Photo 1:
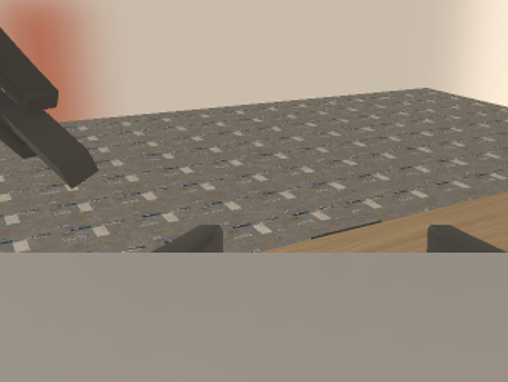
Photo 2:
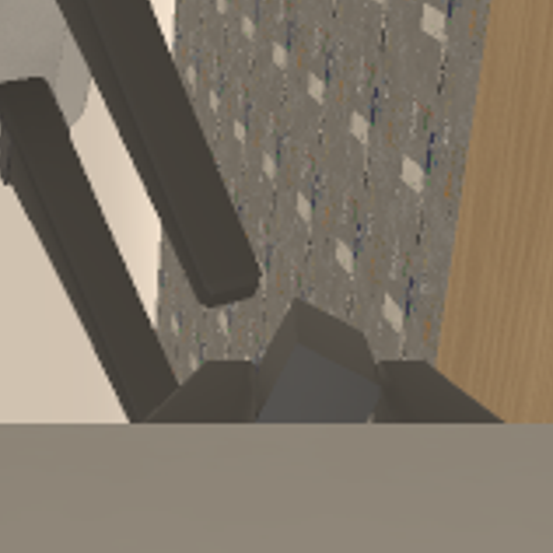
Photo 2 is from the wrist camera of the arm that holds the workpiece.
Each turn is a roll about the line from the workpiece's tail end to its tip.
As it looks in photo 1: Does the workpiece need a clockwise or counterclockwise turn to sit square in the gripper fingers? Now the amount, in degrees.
28° clockwise
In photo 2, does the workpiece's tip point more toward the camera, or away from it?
Away
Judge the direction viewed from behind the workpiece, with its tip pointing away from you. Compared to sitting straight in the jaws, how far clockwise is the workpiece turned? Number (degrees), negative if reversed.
28
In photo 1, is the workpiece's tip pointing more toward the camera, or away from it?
Toward
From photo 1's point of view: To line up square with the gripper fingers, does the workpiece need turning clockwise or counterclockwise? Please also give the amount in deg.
28° clockwise
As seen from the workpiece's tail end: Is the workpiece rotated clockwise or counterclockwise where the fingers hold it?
Clockwise
